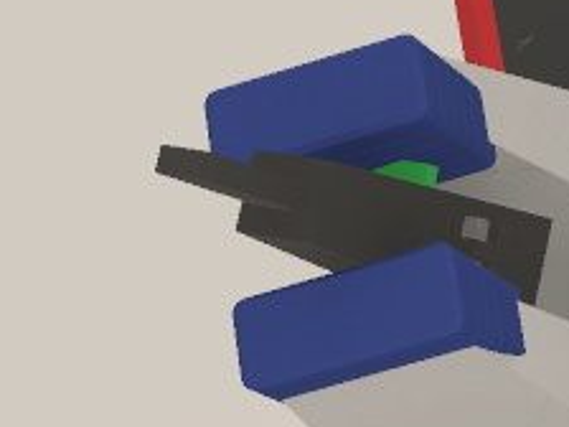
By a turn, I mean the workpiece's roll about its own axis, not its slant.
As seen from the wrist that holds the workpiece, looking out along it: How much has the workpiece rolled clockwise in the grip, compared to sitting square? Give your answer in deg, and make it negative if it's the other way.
-25
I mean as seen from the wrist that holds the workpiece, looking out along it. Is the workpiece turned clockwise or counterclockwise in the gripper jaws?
Counterclockwise
